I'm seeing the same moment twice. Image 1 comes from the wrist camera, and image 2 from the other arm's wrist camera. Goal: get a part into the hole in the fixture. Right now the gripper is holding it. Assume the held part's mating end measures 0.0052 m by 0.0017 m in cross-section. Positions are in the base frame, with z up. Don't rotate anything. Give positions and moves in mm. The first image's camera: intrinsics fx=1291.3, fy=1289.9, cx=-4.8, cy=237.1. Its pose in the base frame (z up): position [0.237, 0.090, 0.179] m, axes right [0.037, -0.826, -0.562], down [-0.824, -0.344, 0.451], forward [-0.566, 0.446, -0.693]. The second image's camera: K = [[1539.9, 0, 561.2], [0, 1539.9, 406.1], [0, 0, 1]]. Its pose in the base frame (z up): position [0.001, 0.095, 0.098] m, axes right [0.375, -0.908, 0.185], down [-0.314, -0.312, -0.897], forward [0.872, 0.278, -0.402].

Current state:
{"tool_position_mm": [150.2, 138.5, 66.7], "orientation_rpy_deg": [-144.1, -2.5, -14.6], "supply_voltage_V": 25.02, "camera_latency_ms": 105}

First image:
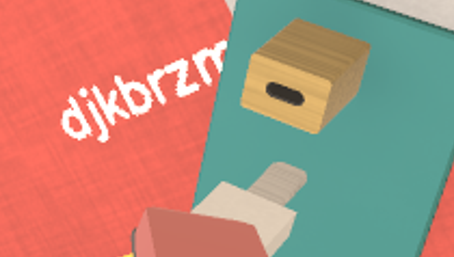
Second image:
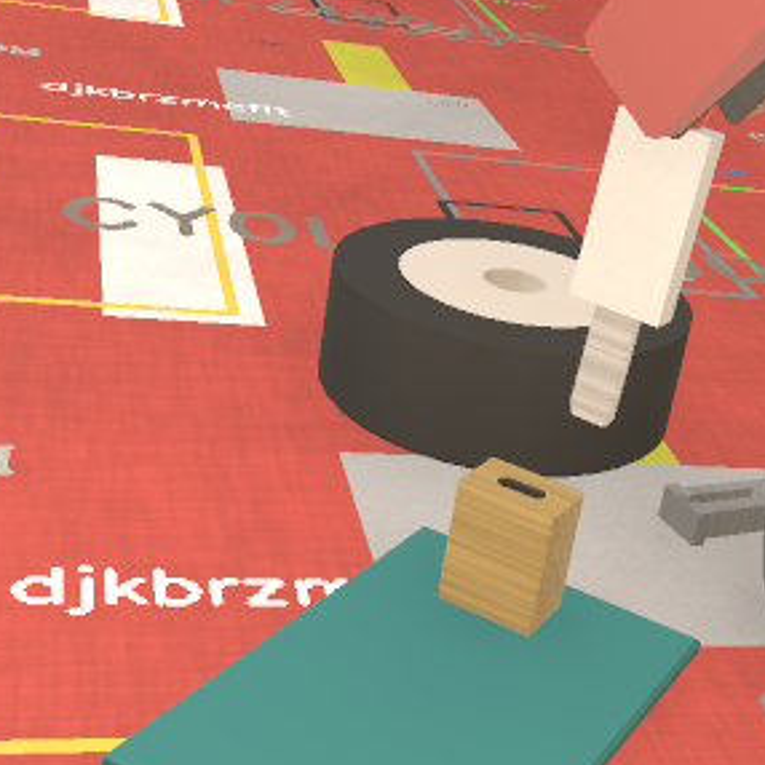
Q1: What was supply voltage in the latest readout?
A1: 25.02 V
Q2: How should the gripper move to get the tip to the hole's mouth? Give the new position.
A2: [154.1, 145.8, 53.9]
